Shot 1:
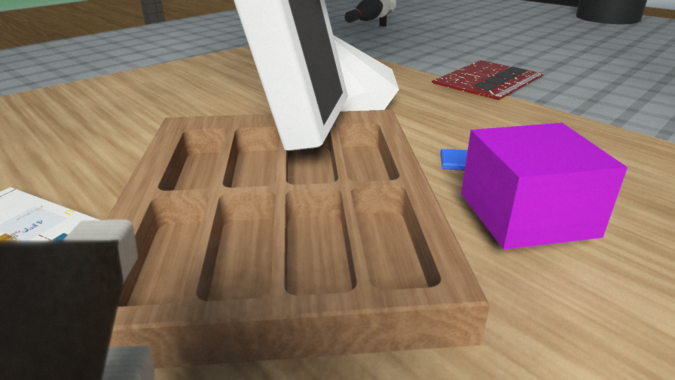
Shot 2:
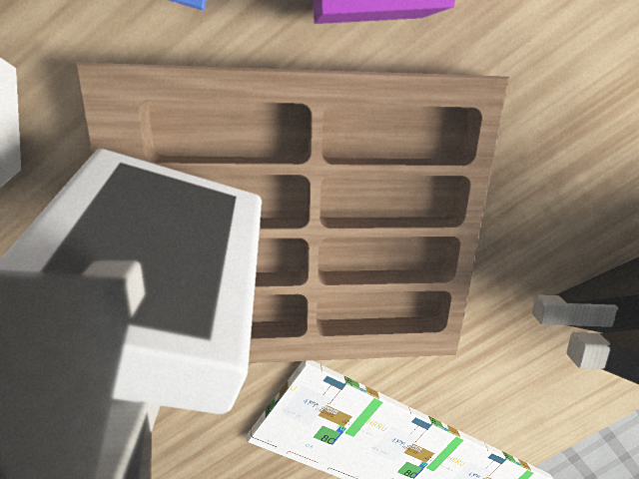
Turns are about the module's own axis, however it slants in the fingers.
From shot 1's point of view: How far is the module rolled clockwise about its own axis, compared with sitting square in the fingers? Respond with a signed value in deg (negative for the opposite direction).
19
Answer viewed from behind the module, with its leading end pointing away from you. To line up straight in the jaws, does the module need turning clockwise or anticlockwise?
Anticlockwise
